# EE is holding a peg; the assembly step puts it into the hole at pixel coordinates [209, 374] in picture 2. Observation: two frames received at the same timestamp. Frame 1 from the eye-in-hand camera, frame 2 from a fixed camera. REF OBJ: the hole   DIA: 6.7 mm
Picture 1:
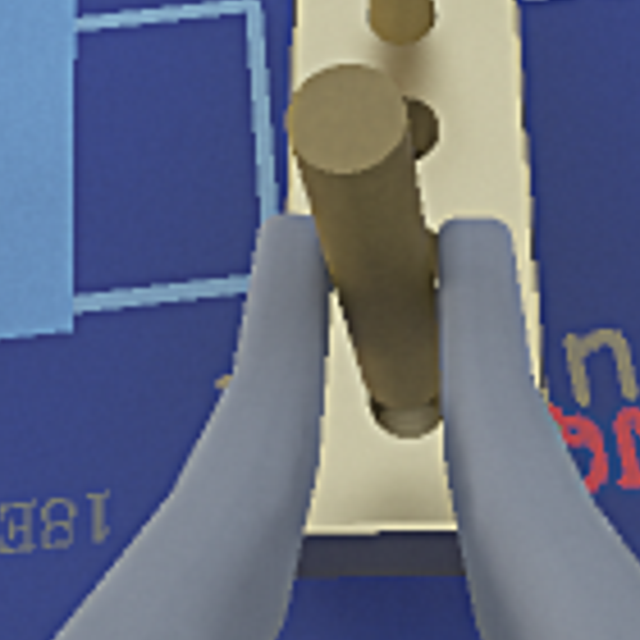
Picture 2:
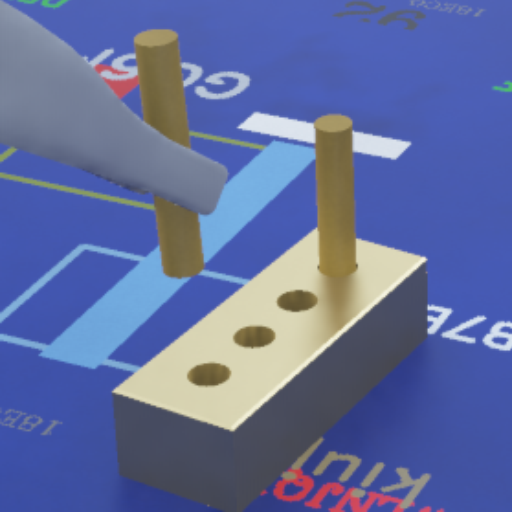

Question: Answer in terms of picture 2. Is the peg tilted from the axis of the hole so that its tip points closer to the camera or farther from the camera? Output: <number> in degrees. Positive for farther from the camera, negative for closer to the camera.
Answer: -2
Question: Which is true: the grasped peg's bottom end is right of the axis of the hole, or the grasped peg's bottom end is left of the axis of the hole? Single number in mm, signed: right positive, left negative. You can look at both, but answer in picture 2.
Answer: -2.8
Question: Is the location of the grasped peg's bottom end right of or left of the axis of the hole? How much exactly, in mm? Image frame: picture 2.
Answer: left, 2.8 mm
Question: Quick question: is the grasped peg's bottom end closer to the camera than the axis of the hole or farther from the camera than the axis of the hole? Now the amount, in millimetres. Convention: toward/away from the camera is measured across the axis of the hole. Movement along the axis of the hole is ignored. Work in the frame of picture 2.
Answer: closer, 3.6 mm
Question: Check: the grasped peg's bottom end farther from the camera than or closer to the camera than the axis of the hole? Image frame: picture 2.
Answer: closer
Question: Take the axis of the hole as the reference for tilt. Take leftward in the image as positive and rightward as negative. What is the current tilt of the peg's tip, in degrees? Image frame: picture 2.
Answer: -3°
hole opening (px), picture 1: x=408, y=398
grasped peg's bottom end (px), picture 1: x=403, y=364
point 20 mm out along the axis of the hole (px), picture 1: x=404, y=308
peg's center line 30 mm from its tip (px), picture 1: x=360, y=178
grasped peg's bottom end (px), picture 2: x=183, y=268
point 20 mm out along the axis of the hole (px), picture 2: x=202, y=261
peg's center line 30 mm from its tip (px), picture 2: x=161, y=83
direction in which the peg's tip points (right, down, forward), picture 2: [0.03, 0.91, 0.41]
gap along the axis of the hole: 21.2 mm
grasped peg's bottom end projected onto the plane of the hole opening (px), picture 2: x=191, y=389
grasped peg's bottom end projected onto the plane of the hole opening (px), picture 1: x=408, y=454
